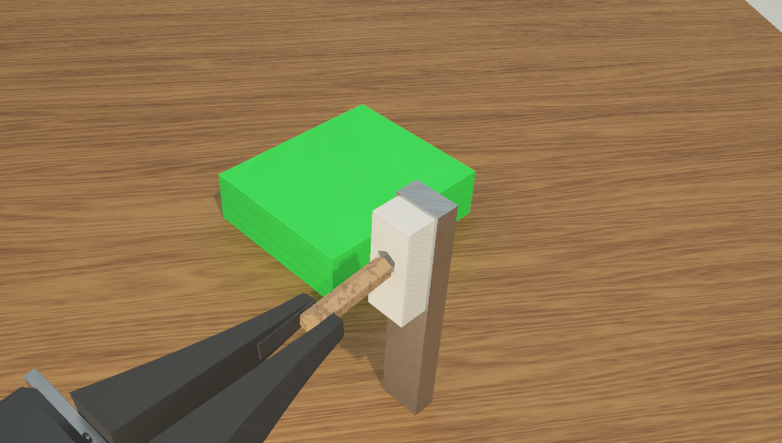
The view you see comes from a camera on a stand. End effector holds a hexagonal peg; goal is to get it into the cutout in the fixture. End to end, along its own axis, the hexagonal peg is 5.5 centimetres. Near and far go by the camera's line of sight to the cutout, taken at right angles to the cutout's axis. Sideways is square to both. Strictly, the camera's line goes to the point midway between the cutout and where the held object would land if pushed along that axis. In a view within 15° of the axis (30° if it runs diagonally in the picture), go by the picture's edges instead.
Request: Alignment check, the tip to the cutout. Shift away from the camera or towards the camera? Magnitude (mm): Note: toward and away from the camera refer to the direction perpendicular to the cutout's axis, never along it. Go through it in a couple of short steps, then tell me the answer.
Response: Tip at (383, 266), cutout at (386, 261)
Gap along the axis ≈ 7.1 mm
Pushed straight in, it lands at (393, 260)
Its miss has a component of 6.9 px towards the camera
Scale that way ≈ 1.08 px/mm
Offset = 6.9 / 1.08 = 6.4 mm
Answer: away, 6.4 mm
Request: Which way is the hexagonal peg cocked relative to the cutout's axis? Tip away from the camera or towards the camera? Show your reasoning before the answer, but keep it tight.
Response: If it were straight, the hexagonal peg would be seen about 58° from end-on
It's seen about 51° from end-on
Its tail end leans 58 - 51 = 7° towards the camera, so its tip points away from the camera
Answer: away
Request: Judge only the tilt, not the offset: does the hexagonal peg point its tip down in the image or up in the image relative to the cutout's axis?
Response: up
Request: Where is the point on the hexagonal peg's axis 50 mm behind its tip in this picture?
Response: (315, 319)
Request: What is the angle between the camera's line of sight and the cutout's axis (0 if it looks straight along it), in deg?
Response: 58 deg
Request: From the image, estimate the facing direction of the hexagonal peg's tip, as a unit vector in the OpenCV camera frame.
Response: [0.61, -0.44, 0.66]
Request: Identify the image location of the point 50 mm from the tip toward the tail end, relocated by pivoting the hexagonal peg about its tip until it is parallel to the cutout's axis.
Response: (305, 317)
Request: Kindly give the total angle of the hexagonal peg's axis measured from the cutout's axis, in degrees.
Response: 8 deg
